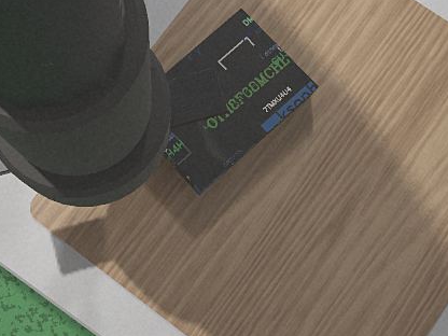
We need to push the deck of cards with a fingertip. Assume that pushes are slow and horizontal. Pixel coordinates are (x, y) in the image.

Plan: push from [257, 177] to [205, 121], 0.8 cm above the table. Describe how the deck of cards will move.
It slides, and turns clockwise by about 30° (seen from above).
